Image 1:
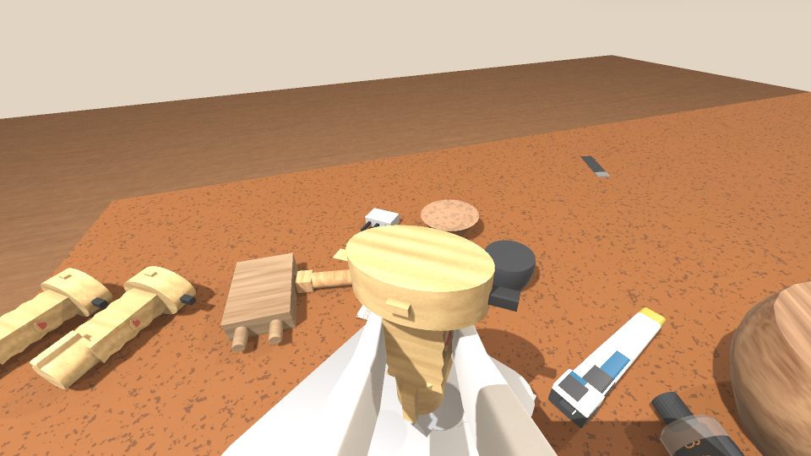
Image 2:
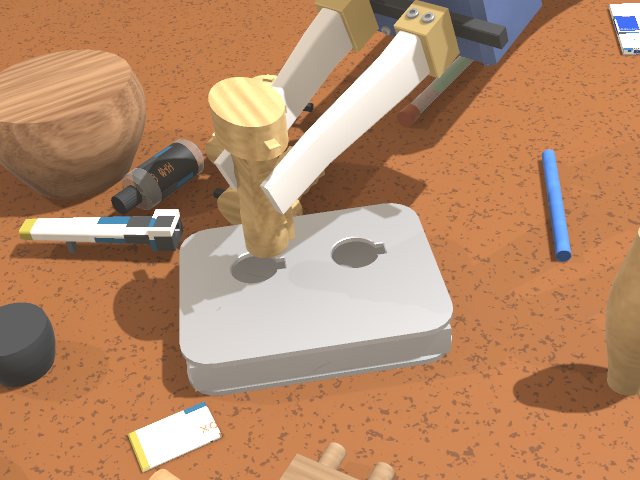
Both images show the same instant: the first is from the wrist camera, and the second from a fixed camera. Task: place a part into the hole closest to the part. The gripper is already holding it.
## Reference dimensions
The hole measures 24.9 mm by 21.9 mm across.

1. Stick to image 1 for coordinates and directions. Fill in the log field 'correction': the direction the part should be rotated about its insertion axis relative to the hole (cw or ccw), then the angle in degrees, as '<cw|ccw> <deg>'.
cw 18
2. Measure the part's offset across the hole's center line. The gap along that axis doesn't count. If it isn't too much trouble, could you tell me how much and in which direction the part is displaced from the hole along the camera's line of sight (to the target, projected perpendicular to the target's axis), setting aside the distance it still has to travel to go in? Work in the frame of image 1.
3.5 mm toward the camera
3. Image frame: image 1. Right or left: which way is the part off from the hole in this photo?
It's off to the left.
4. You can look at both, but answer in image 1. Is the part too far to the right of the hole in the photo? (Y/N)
N
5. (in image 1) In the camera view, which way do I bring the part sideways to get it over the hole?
To the right
